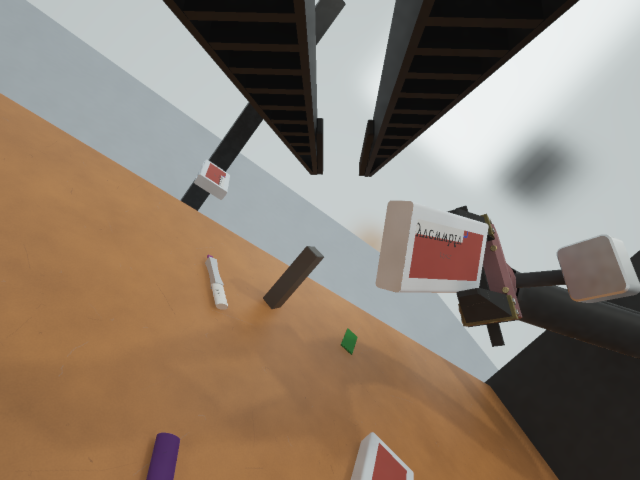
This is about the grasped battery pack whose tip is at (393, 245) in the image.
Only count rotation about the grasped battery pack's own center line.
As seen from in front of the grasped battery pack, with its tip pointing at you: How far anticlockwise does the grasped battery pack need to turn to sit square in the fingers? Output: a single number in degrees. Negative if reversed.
25
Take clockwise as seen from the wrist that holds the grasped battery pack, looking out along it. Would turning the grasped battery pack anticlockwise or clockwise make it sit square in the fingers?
Clockwise
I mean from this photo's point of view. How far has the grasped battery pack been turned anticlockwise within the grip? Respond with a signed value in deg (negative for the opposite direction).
-25
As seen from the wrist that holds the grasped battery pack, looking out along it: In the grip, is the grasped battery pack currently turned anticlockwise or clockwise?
Anticlockwise
